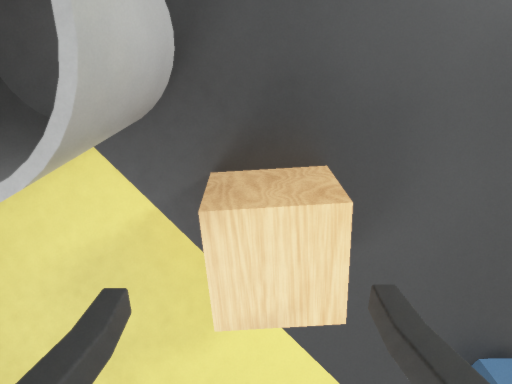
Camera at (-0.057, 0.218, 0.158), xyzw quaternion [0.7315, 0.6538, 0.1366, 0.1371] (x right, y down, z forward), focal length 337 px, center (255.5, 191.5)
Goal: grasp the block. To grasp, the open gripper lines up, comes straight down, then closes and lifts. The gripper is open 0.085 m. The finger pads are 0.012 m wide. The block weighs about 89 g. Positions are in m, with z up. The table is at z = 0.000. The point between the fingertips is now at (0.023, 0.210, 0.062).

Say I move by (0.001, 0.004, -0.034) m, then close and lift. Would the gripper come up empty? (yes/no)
no

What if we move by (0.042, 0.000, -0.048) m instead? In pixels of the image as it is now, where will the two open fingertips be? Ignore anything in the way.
(179, 302) and (338, 300)

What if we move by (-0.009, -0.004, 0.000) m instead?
(112, 280) and (359, 277)

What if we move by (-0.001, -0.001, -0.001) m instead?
(127, 296) and (366, 293)
